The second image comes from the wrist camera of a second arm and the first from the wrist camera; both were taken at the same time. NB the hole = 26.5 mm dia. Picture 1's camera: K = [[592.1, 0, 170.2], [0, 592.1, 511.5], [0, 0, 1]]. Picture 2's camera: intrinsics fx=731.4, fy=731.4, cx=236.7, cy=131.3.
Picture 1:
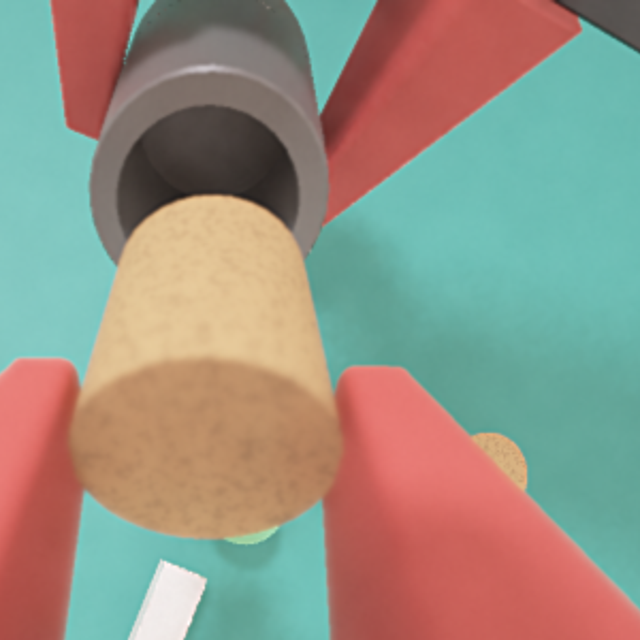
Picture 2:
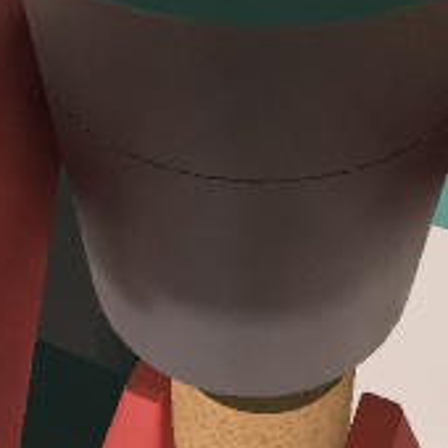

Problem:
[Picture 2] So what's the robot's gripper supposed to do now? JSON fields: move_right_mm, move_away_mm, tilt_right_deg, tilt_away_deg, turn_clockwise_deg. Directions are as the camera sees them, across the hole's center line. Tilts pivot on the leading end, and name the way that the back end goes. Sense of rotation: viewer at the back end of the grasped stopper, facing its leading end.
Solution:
{"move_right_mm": -1.7, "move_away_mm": -1.1, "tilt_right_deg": -1, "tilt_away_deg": 0, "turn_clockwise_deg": 0}
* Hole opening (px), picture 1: [206, 208]
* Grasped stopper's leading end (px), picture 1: [210, 290]
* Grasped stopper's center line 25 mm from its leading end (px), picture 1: [204, 430]
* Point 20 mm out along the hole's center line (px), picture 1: [200, 290]
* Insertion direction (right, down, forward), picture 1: [0.08, -0.81, 0.58]
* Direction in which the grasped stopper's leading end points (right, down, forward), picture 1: [0.06, -0.81, 0.58]
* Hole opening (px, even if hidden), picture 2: [252, 245]
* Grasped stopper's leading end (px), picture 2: [263, 321]
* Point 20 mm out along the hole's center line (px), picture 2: [249, 337]
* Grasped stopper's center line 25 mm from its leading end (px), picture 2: [261, 407]
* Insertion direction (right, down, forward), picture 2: [0.00, -0.70, -0.71]
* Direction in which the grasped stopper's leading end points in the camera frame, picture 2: [-0.01, -0.71, -0.71]
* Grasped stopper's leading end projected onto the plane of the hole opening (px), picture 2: [267, 238]
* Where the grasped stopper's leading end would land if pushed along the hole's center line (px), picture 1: [214, 219]
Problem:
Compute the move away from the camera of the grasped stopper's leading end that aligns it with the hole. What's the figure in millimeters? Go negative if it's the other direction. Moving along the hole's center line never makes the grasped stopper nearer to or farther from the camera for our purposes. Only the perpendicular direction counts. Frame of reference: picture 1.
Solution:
-2
